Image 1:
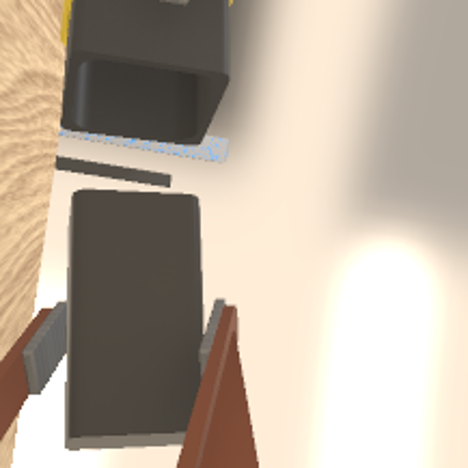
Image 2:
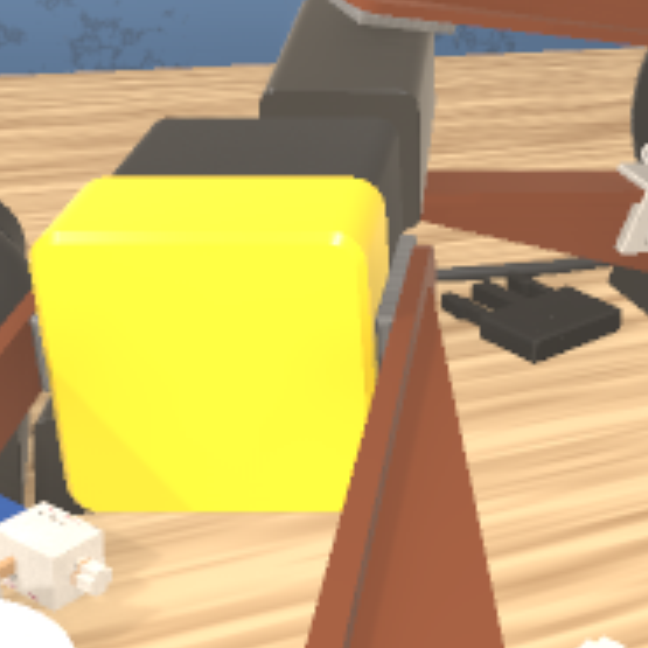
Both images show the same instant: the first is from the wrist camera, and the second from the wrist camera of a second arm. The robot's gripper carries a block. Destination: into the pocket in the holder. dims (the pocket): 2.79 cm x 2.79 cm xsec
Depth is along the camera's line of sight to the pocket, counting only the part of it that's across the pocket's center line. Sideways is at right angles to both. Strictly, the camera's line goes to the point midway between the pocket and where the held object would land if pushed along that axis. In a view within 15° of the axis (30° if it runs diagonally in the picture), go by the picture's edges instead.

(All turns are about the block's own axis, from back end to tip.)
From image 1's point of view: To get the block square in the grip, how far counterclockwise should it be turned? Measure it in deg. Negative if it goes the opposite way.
+20
